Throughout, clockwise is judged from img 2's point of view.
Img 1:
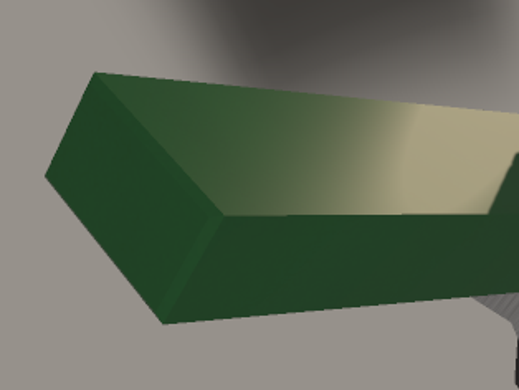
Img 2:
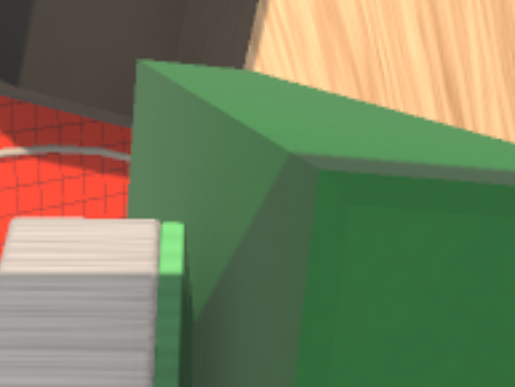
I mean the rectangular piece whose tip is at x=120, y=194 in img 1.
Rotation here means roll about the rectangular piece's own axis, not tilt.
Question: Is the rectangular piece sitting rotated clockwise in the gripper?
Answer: yes

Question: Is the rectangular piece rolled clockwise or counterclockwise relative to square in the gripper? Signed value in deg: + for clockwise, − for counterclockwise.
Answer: +5
